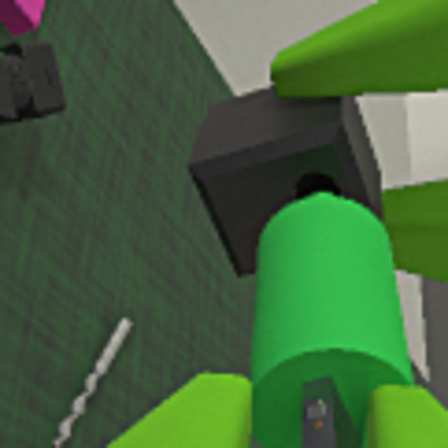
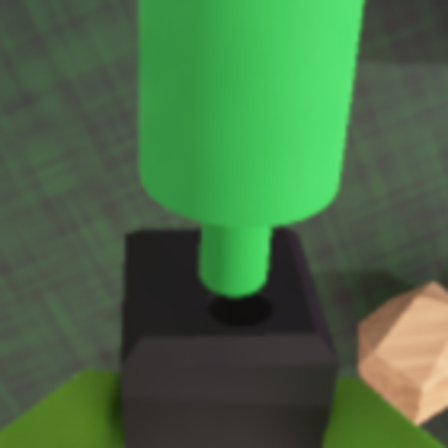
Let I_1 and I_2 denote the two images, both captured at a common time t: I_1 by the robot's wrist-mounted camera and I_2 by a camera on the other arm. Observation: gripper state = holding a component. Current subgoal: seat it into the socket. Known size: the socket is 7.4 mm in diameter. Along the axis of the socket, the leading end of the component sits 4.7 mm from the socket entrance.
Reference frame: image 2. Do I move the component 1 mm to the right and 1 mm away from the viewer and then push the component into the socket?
No. Swing the component's rear end 3° away from the viewer, pivoting on its tip. Then make that move, and push it straight in.
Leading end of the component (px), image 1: (322, 211)
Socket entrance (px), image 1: (316, 193)
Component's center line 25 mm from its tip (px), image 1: (326, 302)
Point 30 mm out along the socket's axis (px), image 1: (307, 301)
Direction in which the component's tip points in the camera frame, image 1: [-0.08, -0.50, 0.86]
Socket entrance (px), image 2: (239, 305)
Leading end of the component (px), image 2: (232, 275)
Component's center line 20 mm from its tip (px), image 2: (243, 107)
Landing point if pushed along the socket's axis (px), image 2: (230, 310)
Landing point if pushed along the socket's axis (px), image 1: (323, 197)
